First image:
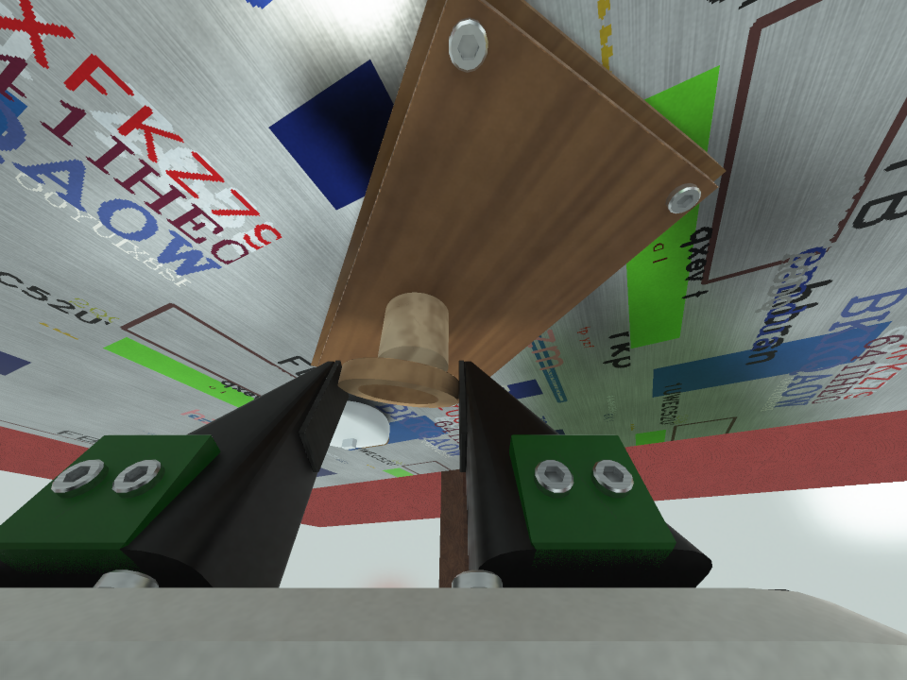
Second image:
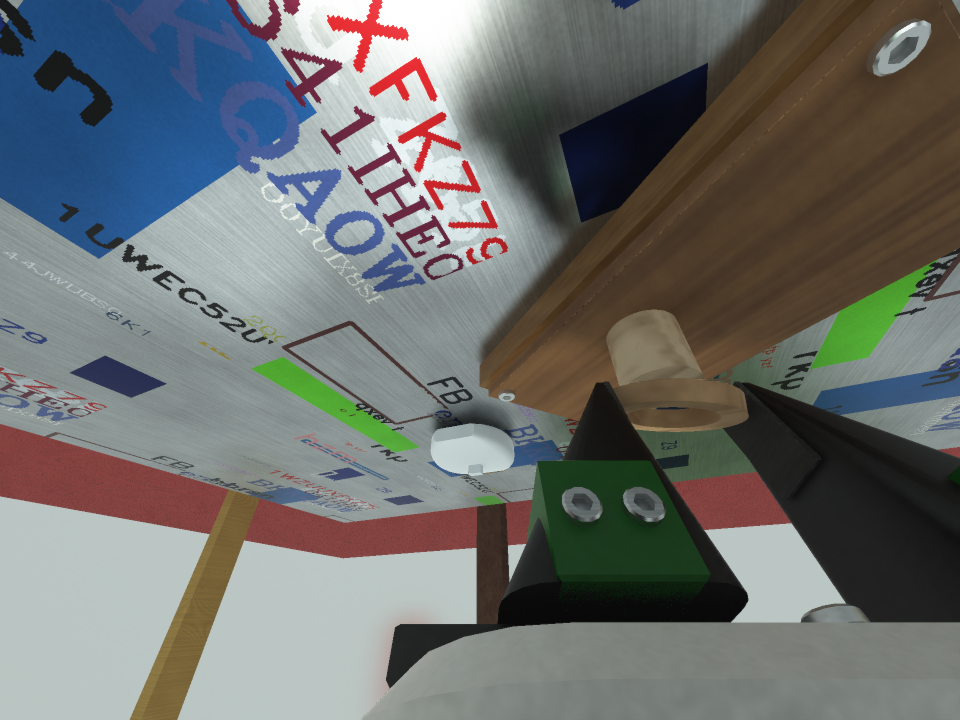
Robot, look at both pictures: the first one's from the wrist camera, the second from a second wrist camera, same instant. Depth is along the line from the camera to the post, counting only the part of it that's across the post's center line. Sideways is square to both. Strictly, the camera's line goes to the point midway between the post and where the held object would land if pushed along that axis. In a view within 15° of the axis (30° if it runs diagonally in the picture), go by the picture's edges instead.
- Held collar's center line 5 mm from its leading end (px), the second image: [669, 417]
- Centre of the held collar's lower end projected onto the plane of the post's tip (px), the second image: [660, 379]
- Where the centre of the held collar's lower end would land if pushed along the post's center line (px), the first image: [404, 358]
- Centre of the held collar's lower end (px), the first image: [402, 376]
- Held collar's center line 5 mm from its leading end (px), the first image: [399, 394]
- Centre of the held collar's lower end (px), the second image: [667, 398]
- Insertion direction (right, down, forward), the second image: [0.00, -0.80, 0.60]

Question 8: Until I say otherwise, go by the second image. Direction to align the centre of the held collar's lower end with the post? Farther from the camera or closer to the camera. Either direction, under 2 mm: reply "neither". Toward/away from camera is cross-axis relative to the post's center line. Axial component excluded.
Farther

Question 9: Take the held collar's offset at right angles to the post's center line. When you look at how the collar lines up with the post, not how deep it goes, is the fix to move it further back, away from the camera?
Yes

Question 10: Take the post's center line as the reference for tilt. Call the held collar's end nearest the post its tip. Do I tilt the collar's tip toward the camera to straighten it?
No.
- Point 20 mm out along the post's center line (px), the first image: [407, 430]
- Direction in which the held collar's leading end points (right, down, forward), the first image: [0.11, -0.92, 0.37]
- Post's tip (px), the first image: [412, 366]

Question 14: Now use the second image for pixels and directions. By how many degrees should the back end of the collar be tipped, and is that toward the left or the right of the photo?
13.4°, toward the right.

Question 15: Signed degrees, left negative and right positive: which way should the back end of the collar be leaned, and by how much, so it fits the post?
+13.4°
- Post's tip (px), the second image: [661, 388]
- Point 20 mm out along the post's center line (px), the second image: [687, 456]

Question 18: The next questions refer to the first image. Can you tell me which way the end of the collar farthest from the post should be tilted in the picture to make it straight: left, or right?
Right

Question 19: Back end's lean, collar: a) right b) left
b

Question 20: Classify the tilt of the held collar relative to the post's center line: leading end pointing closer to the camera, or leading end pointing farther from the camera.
Closer

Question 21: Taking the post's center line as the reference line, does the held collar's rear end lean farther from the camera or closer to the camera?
Farther
